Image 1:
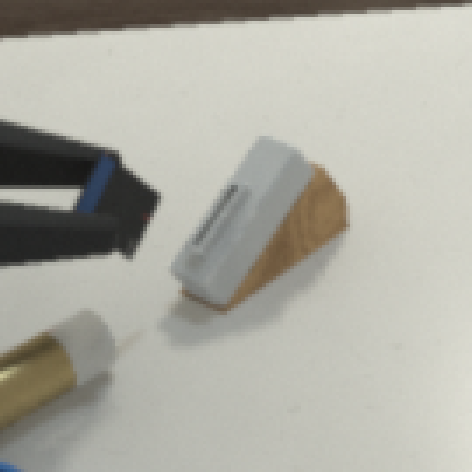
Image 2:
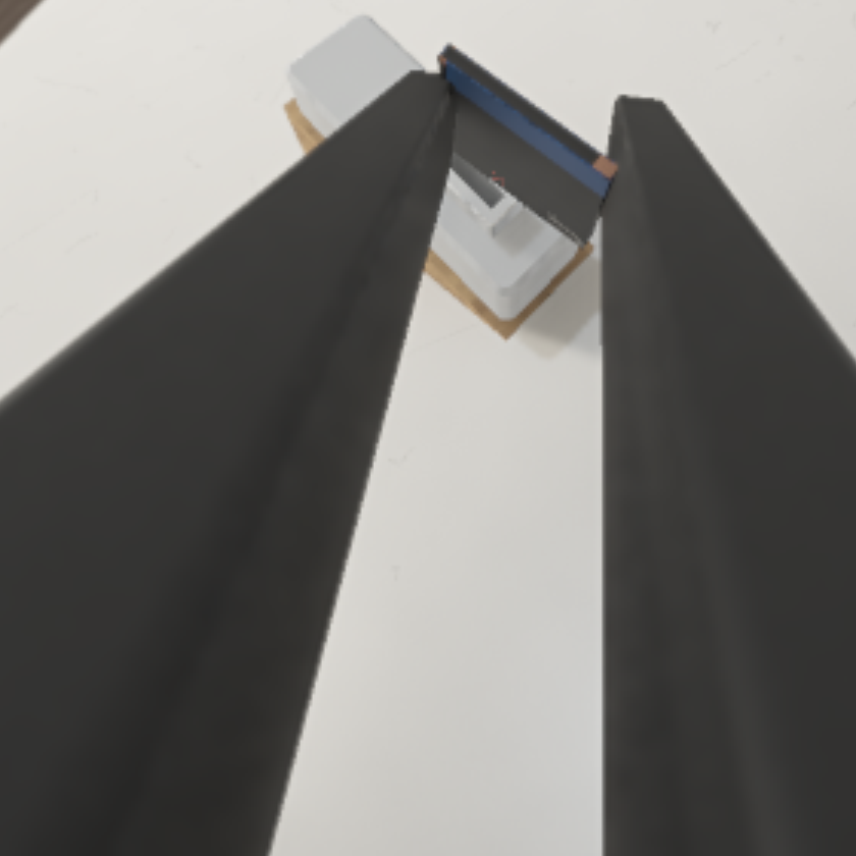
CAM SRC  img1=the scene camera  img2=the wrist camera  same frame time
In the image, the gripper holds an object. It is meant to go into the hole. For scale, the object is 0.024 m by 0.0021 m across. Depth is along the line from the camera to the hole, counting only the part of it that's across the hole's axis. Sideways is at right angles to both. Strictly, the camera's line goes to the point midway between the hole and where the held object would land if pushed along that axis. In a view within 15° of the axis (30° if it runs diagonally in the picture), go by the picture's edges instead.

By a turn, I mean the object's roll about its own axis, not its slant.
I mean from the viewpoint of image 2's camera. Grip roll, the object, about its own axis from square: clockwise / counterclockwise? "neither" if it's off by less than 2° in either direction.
Clockwise

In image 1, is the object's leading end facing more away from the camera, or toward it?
Away

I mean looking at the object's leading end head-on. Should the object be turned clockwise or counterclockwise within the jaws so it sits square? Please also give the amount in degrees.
Clockwise, 31°
